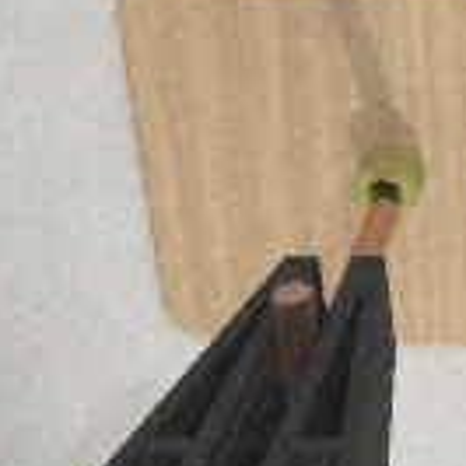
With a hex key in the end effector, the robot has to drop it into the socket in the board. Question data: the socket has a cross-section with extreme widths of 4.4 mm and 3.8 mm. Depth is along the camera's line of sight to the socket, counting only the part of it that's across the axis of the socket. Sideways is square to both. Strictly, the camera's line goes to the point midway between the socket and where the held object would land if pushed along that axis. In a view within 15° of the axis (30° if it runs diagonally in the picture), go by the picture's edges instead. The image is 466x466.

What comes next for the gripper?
Roll the hex key 2.1° clockwise, as seen from its tail end. Move the hex key 0.9 mm to the left. Then guide it straight in.
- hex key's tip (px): (385, 210)
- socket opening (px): (384, 194)
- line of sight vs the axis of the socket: 32.9°
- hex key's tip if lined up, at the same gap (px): (377, 209)
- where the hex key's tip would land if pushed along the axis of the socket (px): (392, 195)
